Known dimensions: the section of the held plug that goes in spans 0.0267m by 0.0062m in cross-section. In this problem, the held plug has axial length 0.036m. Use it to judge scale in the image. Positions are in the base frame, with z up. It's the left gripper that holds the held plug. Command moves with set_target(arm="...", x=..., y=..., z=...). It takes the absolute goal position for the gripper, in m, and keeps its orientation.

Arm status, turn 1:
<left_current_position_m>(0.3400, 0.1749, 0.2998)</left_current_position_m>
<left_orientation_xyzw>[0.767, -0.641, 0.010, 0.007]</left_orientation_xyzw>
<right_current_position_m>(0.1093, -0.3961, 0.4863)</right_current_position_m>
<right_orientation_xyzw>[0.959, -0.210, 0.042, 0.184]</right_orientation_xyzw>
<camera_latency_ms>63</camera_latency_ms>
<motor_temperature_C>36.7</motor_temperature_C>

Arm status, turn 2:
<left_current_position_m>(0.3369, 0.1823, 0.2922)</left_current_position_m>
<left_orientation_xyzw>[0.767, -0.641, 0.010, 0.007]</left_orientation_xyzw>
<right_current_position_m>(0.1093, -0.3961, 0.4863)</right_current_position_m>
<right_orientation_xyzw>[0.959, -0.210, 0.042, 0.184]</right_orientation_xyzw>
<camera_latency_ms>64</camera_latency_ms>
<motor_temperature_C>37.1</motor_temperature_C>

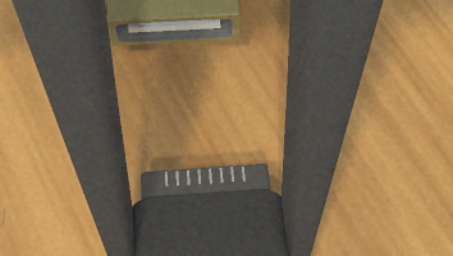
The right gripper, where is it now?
(0.1093, -0.3961, 0.4863)

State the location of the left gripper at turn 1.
(0.3400, 0.1749, 0.2998)
